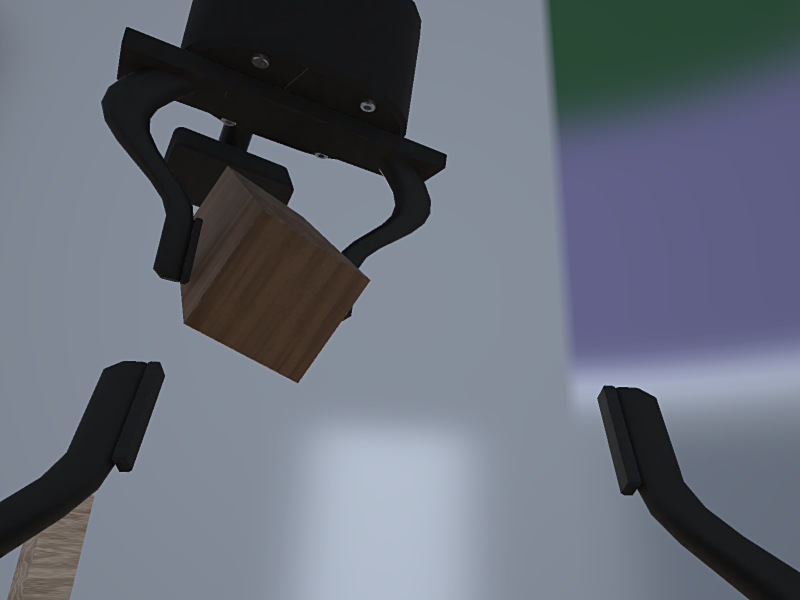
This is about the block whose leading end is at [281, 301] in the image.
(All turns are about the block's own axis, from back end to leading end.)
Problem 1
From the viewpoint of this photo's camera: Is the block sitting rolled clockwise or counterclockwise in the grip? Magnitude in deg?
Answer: 17° clockwise
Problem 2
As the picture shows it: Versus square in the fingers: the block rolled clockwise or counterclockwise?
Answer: Clockwise
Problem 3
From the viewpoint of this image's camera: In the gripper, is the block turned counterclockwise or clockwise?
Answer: Clockwise
